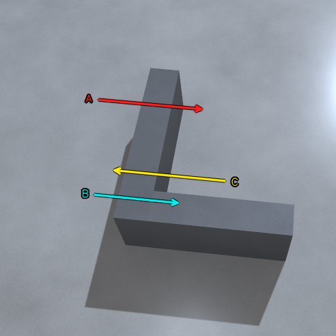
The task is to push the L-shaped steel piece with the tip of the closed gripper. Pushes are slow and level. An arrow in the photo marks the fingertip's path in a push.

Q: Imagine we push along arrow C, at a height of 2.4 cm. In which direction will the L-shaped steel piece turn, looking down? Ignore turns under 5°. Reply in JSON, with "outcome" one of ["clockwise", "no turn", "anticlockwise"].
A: {"outcome": "no turn"}
